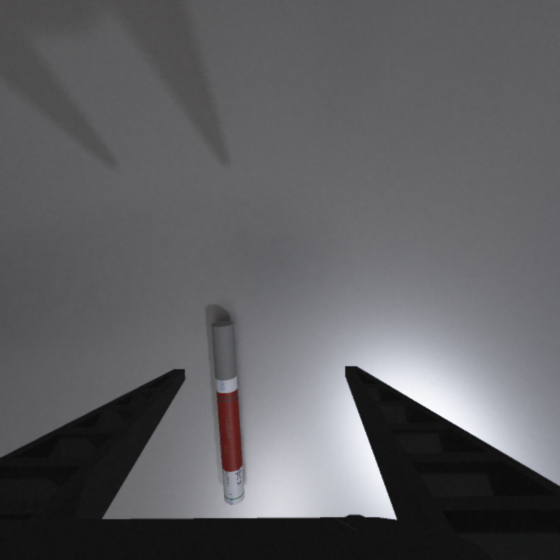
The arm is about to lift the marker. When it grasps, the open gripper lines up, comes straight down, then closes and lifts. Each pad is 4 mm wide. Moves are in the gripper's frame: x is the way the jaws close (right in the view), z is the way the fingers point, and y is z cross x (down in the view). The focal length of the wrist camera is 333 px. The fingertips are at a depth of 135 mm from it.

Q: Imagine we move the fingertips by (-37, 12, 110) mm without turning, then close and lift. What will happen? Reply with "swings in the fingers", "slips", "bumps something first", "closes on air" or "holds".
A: holds

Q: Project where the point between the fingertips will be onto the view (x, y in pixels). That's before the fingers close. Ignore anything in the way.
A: (224, 328)

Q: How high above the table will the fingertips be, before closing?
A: 6 mm

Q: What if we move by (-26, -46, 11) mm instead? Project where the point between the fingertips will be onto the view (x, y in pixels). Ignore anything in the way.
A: (200, 258)

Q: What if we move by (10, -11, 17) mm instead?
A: (288, 334)
